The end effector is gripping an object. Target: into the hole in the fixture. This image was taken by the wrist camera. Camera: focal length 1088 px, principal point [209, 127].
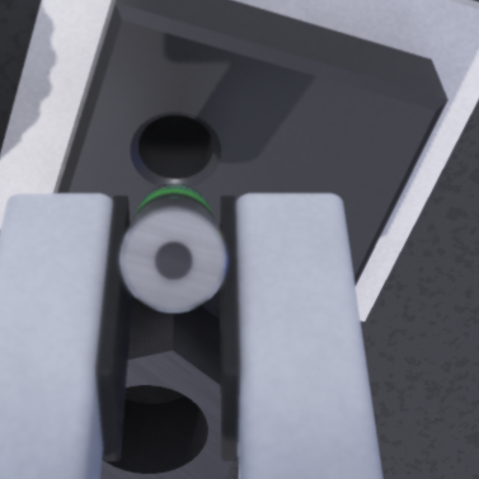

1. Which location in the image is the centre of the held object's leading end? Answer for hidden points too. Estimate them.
[174, 221]

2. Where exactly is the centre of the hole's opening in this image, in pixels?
[175, 151]

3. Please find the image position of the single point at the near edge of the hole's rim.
[176, 118]

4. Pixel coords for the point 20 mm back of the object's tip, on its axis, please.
[174, 235]

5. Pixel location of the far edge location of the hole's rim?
[174, 183]

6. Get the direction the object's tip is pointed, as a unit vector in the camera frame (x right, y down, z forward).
[-0.03, 0.00, 1.00]

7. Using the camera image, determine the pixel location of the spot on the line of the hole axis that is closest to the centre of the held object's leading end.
[174, 190]

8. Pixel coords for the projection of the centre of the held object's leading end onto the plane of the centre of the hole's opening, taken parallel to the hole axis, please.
[175, 181]

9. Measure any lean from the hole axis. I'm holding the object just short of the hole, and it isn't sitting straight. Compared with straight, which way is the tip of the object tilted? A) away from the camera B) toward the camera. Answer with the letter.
A

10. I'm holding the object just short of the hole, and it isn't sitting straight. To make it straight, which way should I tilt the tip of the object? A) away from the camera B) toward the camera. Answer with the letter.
B

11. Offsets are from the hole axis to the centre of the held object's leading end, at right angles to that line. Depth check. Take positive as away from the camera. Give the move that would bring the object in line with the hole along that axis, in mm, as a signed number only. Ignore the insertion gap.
-5.1
